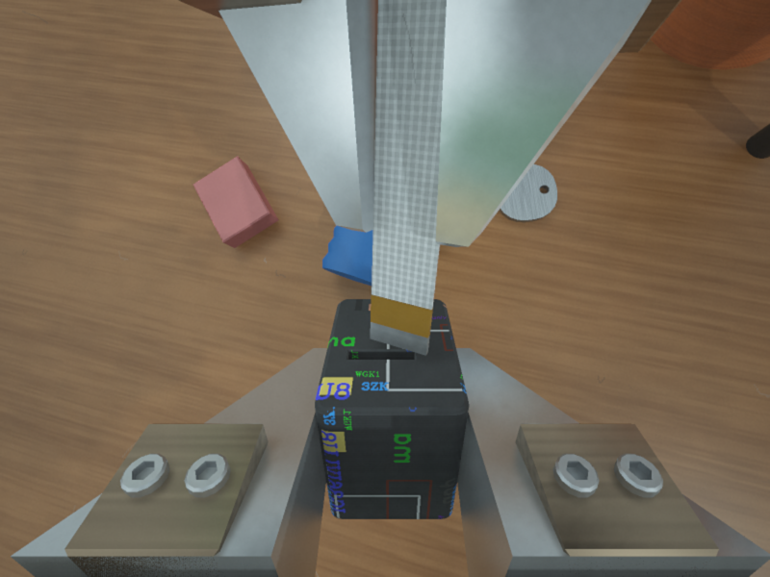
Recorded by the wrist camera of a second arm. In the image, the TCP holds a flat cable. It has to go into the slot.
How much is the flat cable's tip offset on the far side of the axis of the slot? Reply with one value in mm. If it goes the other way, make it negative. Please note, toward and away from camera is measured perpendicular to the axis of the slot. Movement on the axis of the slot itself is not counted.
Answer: -0.1

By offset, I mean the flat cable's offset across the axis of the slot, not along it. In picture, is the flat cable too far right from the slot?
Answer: Yes

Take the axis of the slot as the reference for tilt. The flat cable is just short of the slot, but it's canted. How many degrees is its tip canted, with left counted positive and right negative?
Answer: +3°

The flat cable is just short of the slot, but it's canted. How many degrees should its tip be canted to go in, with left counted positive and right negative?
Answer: -3°

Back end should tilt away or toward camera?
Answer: toward

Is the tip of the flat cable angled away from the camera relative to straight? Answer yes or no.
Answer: no

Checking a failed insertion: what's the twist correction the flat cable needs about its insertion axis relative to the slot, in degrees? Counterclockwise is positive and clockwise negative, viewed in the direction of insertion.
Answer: 23°

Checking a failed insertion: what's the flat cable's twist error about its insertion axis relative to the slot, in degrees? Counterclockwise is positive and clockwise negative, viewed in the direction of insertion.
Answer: -23°
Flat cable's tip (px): (398,345)
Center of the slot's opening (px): (381,354)
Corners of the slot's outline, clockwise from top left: (349,350), (414,350), (414,358), (347,358)
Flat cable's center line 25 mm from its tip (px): (406,221)
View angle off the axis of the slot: 48°
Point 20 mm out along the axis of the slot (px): (379,264)
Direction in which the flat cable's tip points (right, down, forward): [-0.05, 0.89, 0.45]
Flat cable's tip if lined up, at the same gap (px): (381,345)
